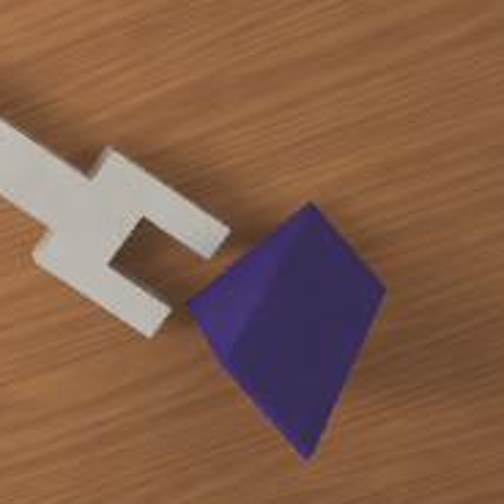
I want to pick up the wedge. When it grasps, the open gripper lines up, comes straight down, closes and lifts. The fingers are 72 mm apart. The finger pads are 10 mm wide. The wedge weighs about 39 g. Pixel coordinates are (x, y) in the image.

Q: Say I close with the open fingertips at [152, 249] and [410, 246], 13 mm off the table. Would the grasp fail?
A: Yes.
